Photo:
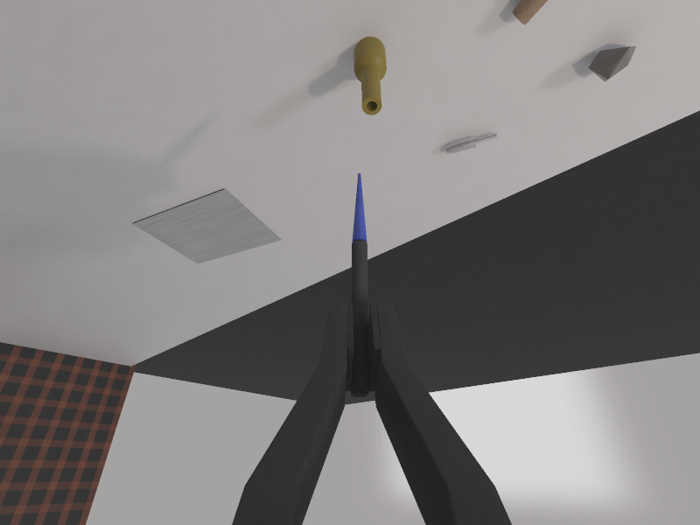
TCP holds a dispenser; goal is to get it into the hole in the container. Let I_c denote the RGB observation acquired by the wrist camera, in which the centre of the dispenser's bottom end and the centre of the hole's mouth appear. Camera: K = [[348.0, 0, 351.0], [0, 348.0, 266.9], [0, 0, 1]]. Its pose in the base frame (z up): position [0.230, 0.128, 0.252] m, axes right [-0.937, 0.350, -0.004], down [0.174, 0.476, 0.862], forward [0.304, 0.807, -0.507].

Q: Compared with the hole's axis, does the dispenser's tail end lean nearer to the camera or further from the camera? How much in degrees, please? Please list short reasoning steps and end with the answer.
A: Tip at (359, 173)
50 mm back along its center line: (359, 280)
If it were straight, that would be at (360, 271)
The difference has a component of 11.1 px further from the camera
At about 1.27 px/mm, that's 11.1 / 1.27 = 8.7 mm
Its tail end leans asin(8.7 / 50) = 10° that way, so its tip points nearer to the camera
Answer: Further, 10°
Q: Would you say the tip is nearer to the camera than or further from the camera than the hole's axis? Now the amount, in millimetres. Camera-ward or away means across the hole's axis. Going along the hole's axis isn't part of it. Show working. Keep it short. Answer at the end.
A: Tip at (359, 173), hole at (371, 106)
Gap along the axis ≈ 78.9 mm
Pushed straight in, it lands at (358, 71)
Its miss has a component of 35.3 px nearer to the camera
Scale that way ≈ 1.61 px/mm
Offset = 35.3 / 1.61 = 21.9 mm
Answer: Nearer, 21.9 mm
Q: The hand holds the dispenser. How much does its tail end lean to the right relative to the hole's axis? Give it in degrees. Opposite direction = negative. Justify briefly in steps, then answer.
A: Tip at (359, 173)
50 mm back along its center line: (359, 280)
If it were straight, that would be at (360, 271)
The difference has a component of 1.7 px to the left
At about 2.61 px/mm, that's 1.7 / 2.61 = 0.7 mm
Its tail end leans asin(0.7 / 50) = 1° that way, so its tip points to the right
Answer: -1
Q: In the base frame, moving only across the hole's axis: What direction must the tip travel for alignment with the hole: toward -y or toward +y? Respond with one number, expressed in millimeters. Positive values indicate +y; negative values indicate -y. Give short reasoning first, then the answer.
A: Move to the right ≈ 7.3 mm, along [-0.96, 0.29, 0.00]
Move further from the camera ≈ 21.9 mm, along [0.29, 0.96, 0.00]
y: 7.3 × 0.29 + 21.9 × 0.96 = 23.1 mm
Answer: 23.1
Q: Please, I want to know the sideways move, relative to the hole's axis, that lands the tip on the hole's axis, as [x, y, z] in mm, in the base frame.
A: [-0.6, 23.1, 0.0]
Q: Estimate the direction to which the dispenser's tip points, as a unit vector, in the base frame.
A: [-0.06, -0.16, -0.98]
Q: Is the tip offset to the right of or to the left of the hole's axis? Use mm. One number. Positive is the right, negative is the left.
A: -7.3
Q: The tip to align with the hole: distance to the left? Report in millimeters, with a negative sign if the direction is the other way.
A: -7.3
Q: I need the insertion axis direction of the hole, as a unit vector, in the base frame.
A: [0.00, 0.00, -1.00]
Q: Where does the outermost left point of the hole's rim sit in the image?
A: (366, 106)
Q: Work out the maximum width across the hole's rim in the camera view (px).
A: 11 px
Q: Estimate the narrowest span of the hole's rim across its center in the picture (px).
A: 10 px
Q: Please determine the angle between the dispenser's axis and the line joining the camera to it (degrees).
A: 55°
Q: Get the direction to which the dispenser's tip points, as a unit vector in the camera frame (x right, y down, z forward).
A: [0.01, -0.94, 0.35]
